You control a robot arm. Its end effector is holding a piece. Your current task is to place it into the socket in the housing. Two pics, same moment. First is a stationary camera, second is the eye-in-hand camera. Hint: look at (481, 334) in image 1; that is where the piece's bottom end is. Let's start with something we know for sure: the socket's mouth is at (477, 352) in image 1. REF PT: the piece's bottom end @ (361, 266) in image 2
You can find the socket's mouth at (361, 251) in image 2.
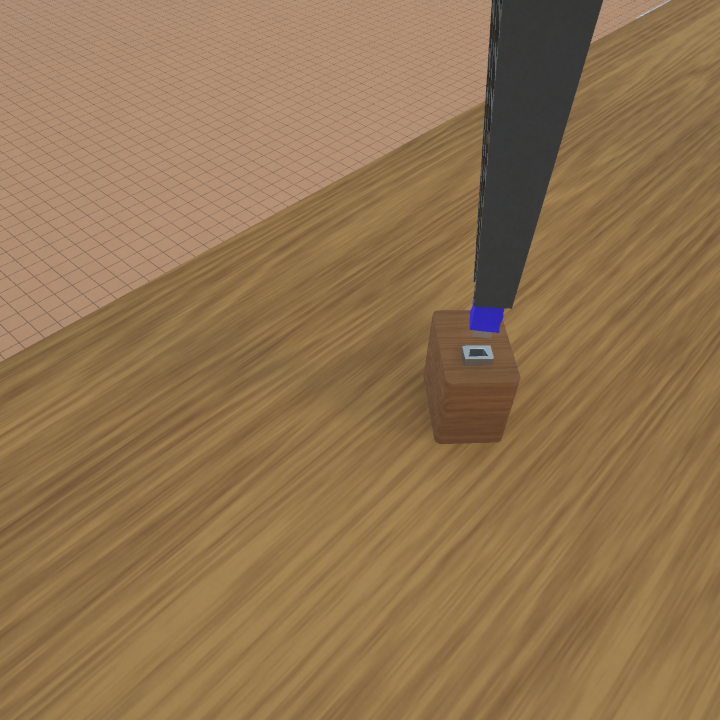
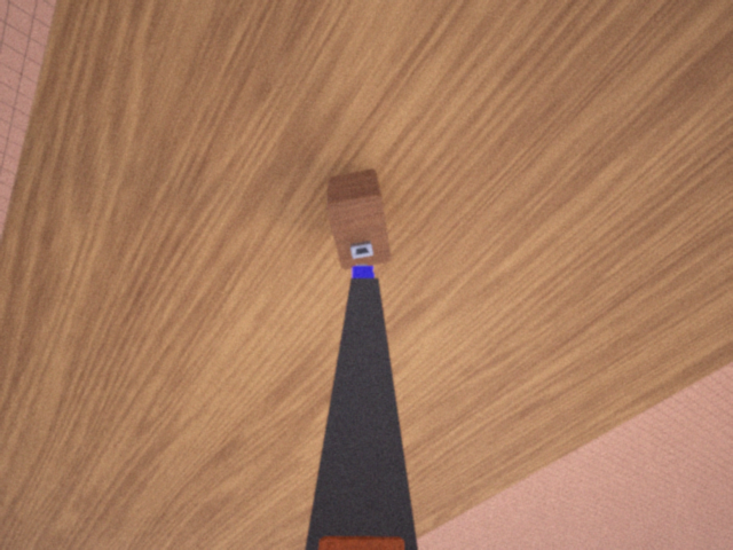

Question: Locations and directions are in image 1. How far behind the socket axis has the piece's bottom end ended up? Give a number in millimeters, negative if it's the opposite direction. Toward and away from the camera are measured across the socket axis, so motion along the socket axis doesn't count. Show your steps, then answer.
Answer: Image 1: tip at (481, 334), socket at (477, 352)
Image 2: tip at (361, 266), socket at (361, 251)
Let g be the gap along the axis, d the offset away from image 1's camera, and s the offset to the right in image 1
s ≈ -0.2 mm
In image 1 it looks 6.3 mm out along the axis: 0.72 g + 0.7 d = 6.3
In image 2 it looks 7.4 mm out along the axis: 0.53 g - 0.82 d + 0.21 s = 7.4
Solving: g = 10.8 mm, d = -2.1 mm
Final answer: -2.1

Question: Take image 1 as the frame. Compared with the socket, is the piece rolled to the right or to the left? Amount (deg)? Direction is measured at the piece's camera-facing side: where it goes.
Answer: left, 10°

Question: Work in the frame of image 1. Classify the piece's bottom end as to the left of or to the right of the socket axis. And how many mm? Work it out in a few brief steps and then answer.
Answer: Tip at (481, 334), socket at (477, 352)
Gap along the axis ≈ 10.8 mm
Pushed straight in, it lands at (476, 355)
Its miss has a component of 0.6 px to the left
Scale that way ≈ 2.83 px/mm
Offset = 0.6 / 2.83 = 0.2 mm
Final answer: left, 0.2 mm

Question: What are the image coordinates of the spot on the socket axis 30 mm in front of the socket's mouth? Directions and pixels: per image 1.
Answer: (492, 287)

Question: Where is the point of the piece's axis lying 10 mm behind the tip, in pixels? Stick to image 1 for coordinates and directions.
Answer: (486, 312)

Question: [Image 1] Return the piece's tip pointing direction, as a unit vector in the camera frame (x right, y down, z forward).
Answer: [-0.04, 0.68, 0.73]

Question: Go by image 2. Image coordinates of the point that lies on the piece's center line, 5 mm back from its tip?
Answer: (362, 272)

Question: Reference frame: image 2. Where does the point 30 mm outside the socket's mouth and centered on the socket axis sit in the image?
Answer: (365, 287)

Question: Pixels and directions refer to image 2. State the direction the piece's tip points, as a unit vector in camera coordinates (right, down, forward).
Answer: [-0.06, -0.59, 0.80]

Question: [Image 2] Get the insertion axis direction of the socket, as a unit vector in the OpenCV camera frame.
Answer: [-0.06, -0.58, 0.81]

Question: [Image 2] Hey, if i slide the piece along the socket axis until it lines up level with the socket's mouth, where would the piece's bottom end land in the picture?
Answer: (360, 254)
